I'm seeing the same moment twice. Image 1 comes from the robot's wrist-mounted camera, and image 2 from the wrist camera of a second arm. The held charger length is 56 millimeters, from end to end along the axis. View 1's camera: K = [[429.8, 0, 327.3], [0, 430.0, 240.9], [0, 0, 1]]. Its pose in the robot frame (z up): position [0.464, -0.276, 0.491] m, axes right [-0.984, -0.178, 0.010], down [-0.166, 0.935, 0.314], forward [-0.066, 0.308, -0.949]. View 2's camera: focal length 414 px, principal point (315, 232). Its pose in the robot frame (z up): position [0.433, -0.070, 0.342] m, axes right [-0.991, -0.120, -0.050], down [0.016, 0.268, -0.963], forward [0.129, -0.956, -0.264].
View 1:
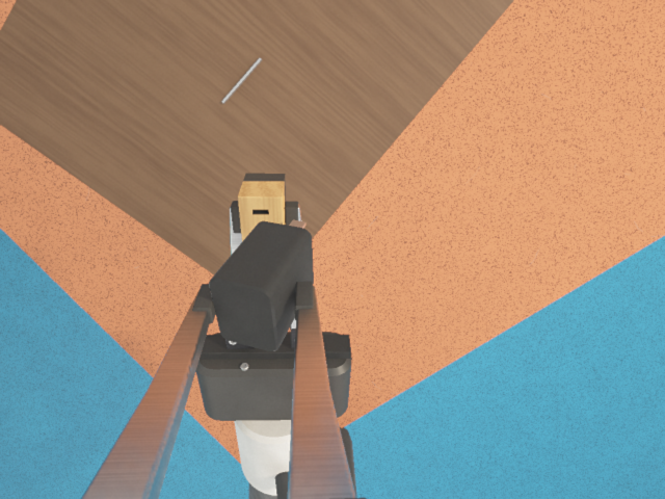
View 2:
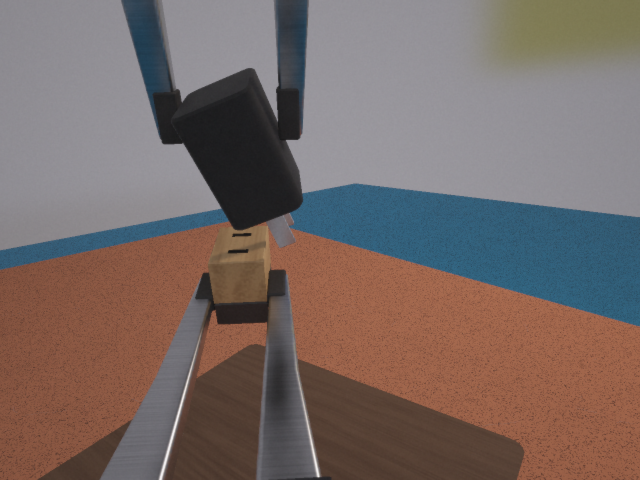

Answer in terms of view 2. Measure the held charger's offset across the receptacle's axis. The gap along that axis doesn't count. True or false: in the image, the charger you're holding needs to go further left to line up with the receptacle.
True
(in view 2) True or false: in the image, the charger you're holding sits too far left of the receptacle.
False
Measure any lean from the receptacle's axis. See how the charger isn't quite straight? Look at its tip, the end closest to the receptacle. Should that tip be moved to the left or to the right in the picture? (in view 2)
Left
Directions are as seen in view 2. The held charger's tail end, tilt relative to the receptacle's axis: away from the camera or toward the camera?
Toward
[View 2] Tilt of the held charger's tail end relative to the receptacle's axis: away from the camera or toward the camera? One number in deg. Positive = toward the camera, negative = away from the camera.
3
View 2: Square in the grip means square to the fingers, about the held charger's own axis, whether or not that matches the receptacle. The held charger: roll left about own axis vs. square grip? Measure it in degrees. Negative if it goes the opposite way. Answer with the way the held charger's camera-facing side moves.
-1
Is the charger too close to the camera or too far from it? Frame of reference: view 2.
Too close
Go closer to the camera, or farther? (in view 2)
Farther.
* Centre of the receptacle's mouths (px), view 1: (261, 224)
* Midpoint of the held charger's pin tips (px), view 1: (300, 233)
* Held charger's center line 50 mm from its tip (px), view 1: (251, 305)
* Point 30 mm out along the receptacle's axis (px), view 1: (254, 259)
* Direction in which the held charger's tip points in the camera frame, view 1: [0.32, -0.55, 0.77]
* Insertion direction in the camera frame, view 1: [-0.03, -0.52, 0.85]
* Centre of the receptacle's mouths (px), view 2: (240, 242)
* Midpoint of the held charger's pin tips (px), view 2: (287, 235)
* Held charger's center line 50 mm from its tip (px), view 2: (224, 110)
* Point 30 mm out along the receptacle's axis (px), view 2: (231, 167)
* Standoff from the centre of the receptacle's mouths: 4 mm
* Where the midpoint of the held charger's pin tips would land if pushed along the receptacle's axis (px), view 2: (287, 244)
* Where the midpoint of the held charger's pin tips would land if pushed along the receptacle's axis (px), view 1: (300, 229)
